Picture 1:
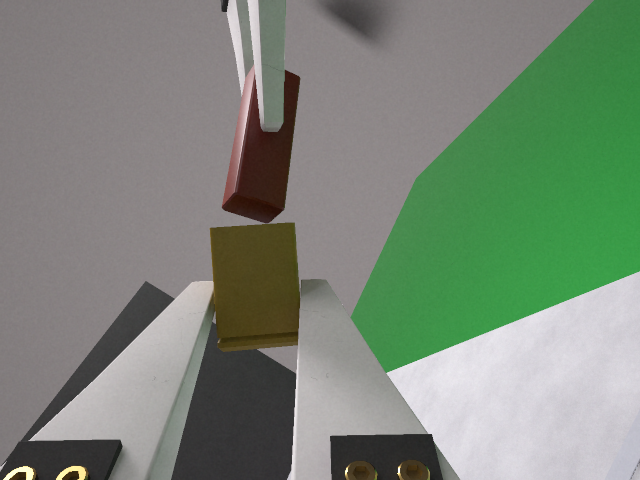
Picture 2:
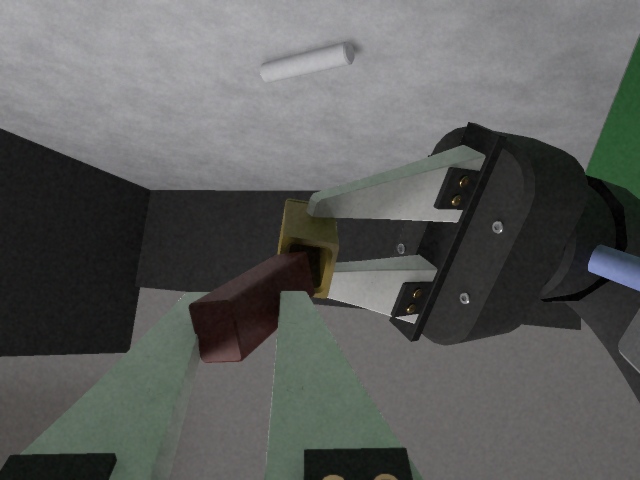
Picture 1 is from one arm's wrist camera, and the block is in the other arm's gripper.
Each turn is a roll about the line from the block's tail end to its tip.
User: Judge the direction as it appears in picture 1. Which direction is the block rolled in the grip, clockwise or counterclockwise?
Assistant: clockwise

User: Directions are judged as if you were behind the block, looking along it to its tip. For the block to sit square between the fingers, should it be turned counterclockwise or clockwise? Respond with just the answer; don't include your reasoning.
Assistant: clockwise

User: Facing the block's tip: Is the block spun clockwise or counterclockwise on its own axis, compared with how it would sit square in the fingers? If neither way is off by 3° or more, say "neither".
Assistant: clockwise
